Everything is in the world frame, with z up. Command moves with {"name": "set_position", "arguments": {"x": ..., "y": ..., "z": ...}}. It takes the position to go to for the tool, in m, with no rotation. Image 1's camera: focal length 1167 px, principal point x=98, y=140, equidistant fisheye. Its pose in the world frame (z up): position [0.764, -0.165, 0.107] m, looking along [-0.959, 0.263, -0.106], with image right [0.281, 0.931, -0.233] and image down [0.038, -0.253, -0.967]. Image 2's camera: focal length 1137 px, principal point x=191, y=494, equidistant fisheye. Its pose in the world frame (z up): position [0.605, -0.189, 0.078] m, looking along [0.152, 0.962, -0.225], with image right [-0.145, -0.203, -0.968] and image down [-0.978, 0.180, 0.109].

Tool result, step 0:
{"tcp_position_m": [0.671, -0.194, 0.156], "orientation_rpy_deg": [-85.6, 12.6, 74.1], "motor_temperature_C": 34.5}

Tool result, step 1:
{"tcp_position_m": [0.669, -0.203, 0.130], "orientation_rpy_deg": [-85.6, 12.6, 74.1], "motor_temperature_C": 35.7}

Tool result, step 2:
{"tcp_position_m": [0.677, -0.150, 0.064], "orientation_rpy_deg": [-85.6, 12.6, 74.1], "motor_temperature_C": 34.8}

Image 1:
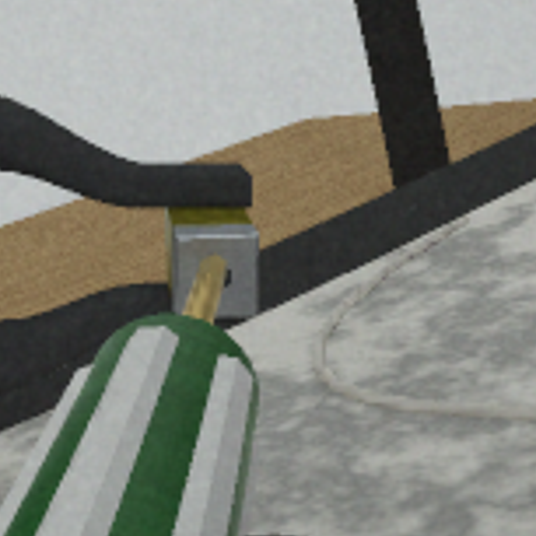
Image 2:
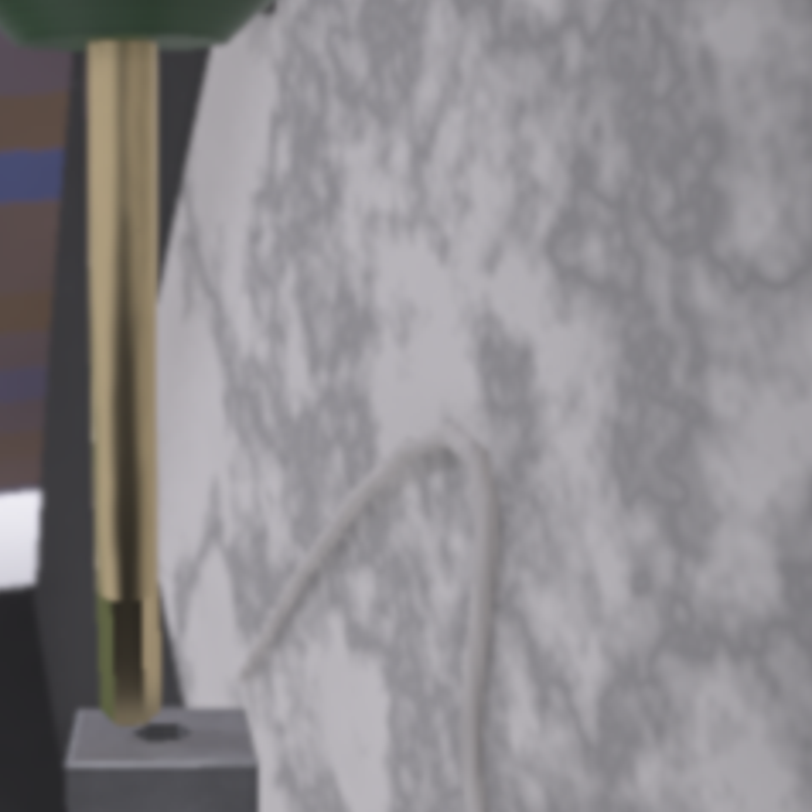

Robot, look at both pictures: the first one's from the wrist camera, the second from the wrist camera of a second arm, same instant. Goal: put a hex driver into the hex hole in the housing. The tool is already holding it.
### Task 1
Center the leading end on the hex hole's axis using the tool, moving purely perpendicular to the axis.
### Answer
{"name": "set_position", "arguments": {"x": 0.677, "y": -0.150, "z": 0.062}}

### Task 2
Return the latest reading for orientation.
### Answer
[-85.6, 12.6, 74.1]

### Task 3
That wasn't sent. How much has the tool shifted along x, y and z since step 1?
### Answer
[0.008, 0.053, -0.066]
